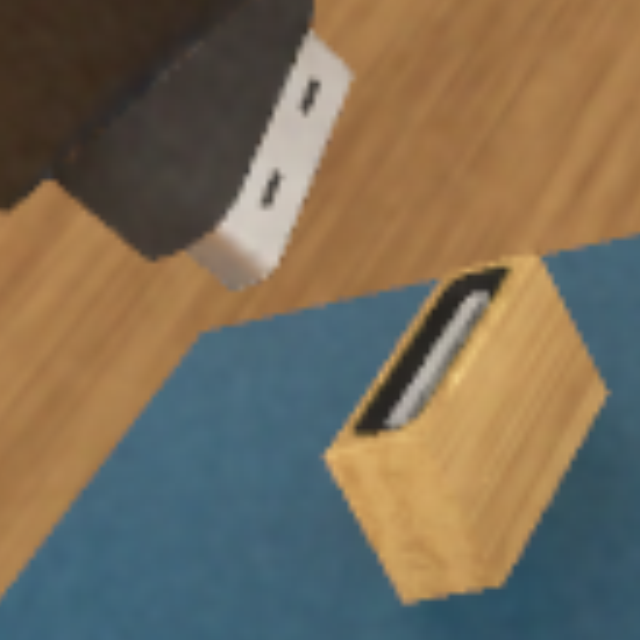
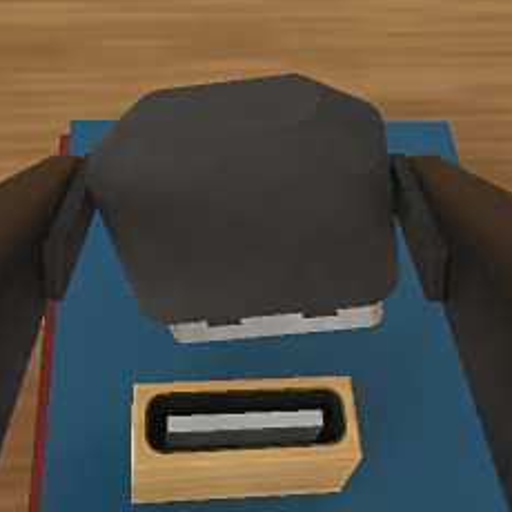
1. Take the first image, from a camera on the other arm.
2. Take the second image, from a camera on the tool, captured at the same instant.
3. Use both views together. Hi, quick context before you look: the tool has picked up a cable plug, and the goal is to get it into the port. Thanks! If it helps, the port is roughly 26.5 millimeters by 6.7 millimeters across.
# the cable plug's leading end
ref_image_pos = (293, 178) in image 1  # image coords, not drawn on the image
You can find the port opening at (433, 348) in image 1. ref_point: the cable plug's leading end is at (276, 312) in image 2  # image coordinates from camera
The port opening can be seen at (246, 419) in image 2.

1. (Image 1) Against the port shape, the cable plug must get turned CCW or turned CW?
CCW
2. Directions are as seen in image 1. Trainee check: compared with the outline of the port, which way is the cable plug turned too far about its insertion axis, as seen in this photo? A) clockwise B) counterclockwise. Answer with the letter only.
A
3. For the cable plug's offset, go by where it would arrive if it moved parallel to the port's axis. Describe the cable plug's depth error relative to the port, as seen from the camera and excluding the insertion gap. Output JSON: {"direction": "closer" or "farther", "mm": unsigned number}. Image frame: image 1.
{"direction": "farther", "mm": 5.3}
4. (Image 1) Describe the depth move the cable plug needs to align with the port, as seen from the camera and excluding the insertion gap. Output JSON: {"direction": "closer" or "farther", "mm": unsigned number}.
{"direction": "closer", "mm": 5.3}
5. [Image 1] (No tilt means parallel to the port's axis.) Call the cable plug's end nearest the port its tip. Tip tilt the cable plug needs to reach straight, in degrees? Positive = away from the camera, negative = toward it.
-6°
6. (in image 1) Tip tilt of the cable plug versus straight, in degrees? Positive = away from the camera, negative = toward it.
+6°
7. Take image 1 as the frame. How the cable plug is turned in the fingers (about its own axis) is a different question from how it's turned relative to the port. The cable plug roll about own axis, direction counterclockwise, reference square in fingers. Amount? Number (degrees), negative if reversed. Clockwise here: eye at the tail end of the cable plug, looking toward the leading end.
-1
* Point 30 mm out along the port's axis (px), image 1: (288, 70)
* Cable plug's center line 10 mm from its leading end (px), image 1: (216, 109)
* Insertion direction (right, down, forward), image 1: [0.37, 0.83, 0.42]
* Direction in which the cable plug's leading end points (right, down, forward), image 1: [0.60, 0.60, 0.53]
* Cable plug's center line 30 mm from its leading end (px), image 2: (233, 144)
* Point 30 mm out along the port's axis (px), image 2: (277, 327)
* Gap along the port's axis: 18.9 mm
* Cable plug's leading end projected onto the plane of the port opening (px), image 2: (257, 370)
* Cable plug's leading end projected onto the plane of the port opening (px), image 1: (383, 348)
